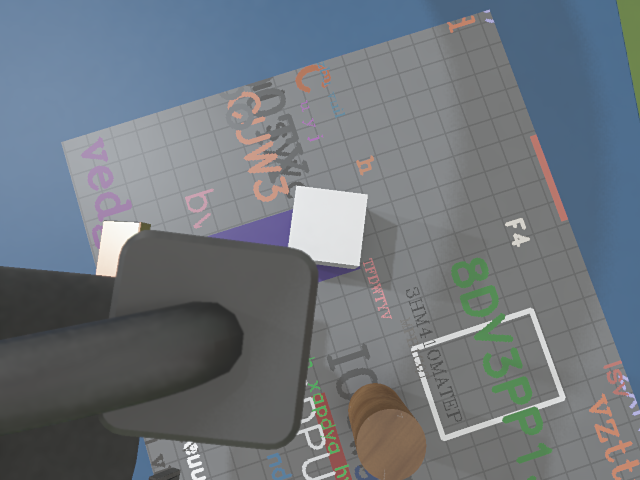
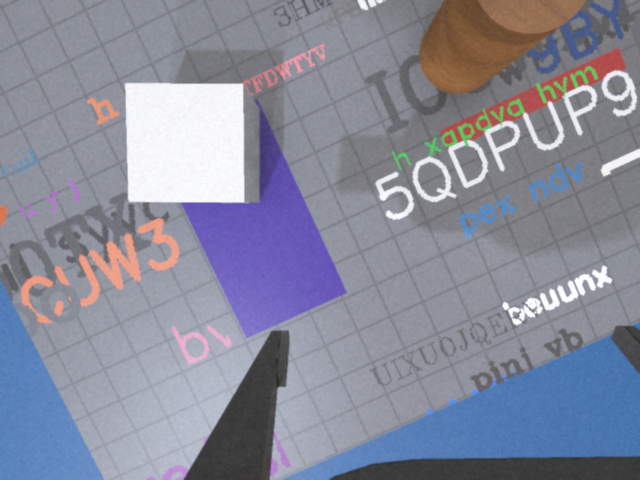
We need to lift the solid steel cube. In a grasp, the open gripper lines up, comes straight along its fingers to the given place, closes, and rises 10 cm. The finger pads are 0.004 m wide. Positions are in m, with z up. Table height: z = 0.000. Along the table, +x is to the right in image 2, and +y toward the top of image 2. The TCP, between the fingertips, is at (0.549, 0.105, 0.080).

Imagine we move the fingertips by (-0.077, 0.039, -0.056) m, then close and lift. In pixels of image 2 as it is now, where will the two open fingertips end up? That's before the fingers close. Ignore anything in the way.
(90, 187) and (310, 183)

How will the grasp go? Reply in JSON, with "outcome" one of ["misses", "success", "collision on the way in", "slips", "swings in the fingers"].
{"outcome": "success"}

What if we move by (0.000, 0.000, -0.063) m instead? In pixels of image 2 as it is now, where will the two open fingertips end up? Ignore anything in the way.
(301, 289) and (510, 286)

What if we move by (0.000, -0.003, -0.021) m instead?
(294, 326) and (567, 322)
